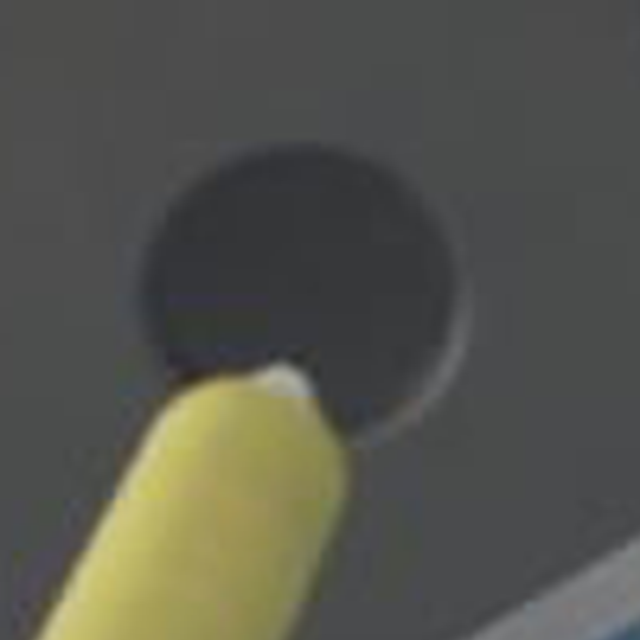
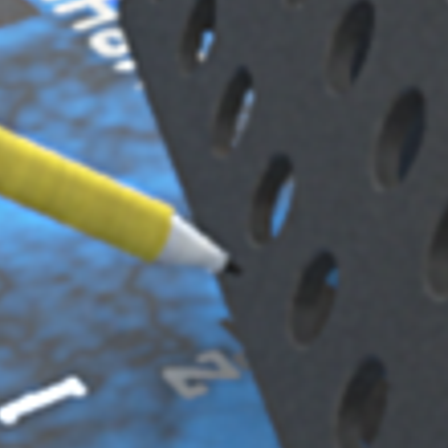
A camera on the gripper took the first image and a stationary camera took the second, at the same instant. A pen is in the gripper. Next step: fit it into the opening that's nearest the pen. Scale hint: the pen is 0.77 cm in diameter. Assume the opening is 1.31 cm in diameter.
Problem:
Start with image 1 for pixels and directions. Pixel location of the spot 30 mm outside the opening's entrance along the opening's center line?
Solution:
[275, 566]
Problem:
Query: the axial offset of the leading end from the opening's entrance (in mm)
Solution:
11.0
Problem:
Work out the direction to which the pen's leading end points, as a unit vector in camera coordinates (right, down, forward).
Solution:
[0.21, -0.35, 0.91]
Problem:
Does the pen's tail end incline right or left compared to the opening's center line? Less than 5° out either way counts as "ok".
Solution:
Left
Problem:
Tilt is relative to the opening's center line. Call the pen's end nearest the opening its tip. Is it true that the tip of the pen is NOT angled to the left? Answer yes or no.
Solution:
yes
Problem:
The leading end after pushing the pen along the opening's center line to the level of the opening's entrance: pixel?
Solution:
[304, 283]
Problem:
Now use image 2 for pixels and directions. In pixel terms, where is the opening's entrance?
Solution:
[311, 298]
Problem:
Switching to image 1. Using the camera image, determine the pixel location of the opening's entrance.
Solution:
[304, 303]
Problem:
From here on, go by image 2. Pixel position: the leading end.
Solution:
[241, 272]
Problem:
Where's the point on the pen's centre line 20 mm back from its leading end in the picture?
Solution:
[103, 210]
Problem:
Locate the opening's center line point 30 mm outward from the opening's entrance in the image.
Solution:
[105, 232]
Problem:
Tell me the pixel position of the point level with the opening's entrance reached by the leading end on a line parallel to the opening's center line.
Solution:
[314, 296]
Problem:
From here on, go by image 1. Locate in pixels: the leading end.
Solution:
[295, 371]
